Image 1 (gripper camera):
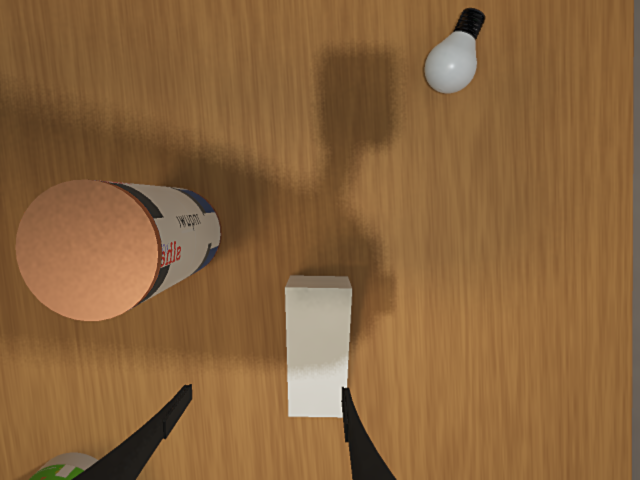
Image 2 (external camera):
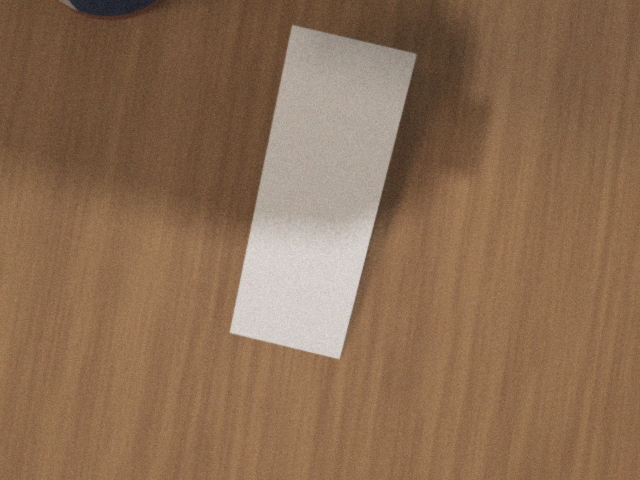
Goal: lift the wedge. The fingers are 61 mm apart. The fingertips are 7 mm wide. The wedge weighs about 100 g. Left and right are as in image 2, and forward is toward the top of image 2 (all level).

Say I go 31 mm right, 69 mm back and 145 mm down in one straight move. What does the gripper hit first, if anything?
The wedge
